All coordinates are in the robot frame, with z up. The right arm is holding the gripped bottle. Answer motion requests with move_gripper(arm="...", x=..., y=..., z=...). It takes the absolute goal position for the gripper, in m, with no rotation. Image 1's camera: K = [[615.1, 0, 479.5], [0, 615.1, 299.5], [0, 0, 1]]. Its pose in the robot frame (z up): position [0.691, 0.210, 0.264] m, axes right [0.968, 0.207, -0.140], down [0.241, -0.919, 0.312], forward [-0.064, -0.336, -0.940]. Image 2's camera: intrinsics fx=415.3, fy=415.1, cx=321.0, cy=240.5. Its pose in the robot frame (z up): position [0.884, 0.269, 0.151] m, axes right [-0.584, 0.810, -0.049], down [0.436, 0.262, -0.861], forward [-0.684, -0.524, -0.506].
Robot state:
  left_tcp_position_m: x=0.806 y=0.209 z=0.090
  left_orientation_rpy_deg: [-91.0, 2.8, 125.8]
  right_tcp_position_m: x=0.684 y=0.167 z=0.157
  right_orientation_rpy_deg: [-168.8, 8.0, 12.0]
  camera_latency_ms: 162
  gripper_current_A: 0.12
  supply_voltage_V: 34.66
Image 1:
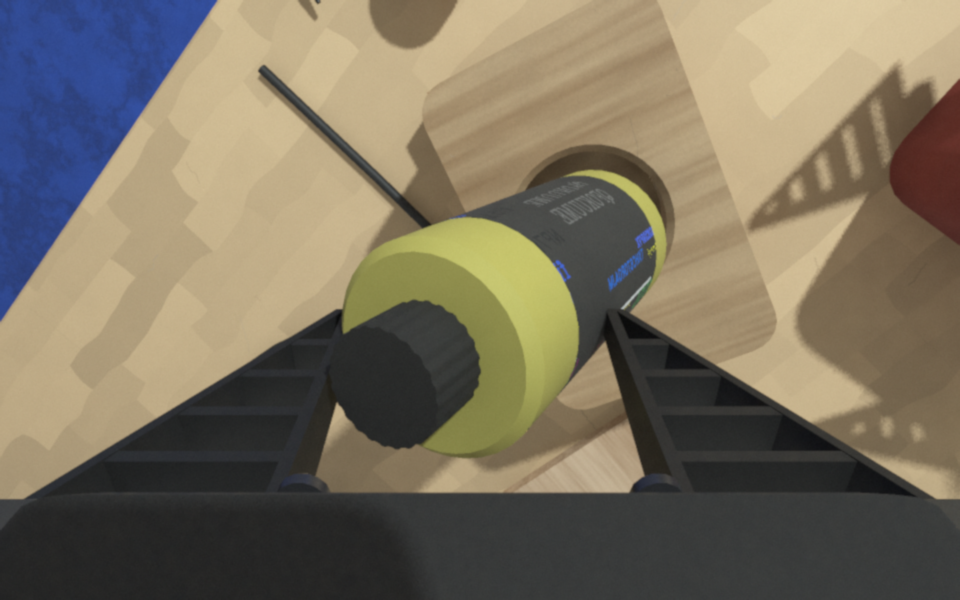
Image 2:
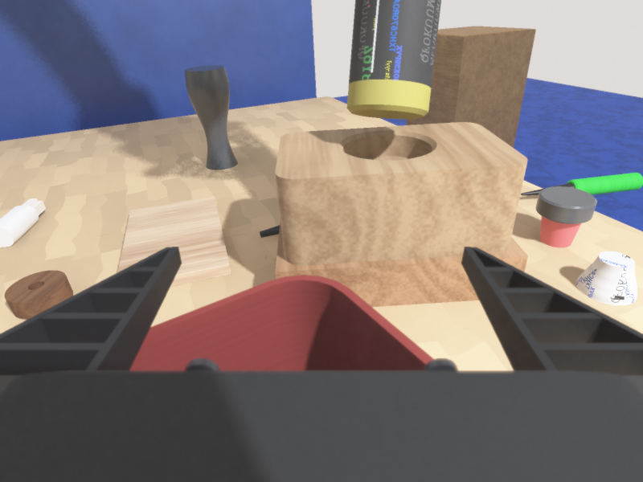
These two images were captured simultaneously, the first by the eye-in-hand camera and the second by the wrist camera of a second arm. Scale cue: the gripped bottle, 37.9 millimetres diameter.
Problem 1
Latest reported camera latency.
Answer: 162 ms
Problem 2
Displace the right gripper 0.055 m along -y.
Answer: move_gripper(arm="right", x=0.684, y=0.112, z=0.157)
